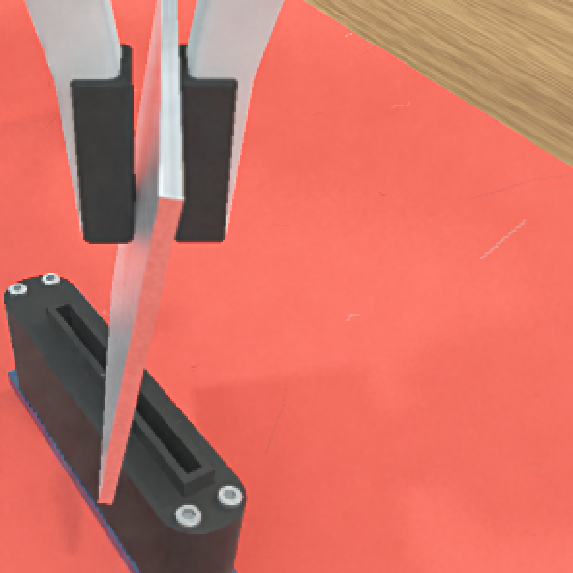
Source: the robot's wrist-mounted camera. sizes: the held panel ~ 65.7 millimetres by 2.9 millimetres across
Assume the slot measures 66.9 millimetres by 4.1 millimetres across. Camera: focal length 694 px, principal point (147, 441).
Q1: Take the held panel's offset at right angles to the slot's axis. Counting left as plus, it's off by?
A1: 2 mm
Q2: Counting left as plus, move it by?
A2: -2 mm
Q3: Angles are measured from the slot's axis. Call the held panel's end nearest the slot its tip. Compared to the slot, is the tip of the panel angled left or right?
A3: Left.
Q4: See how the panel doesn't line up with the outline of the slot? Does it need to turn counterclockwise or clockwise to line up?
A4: counterclockwise
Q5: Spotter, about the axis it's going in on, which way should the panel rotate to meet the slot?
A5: Counterclockwise
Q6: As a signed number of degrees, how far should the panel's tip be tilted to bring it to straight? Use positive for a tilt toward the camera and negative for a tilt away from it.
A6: +7°
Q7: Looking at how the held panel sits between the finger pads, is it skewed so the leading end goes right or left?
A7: Left
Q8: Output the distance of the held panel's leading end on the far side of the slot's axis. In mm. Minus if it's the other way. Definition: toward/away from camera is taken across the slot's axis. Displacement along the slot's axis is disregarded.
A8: -7
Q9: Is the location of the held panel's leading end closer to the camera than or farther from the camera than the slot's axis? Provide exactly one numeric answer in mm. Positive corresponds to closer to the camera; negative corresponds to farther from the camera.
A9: +7
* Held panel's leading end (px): (112, 381)
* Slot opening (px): (120, 378)
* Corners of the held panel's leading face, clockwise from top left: (112, 284), (123, 285), (112, 504), (97, 503)
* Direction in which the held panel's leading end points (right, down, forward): [-0.16, 0.58, 0.80]
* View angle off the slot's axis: 47°
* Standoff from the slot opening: 6 mm
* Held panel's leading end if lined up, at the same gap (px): (120, 361)
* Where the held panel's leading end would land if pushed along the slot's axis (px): (112, 398)
